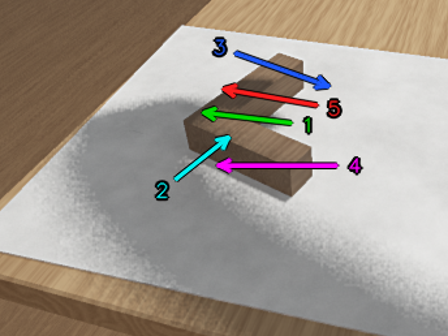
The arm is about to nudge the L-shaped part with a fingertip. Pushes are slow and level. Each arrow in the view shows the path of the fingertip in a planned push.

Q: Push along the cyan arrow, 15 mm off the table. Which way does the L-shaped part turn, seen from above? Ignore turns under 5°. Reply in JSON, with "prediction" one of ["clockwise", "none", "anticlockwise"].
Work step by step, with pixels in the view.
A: The push goes from [176, 178] to [228, 137].
In the view, it goes mostly right.
The center of mass is at [253, 120].
The push's line passes through the center of mass.
Pushing right, through the center of mass, slides it with almost no turn.
Answer: {"prediction": "none"}
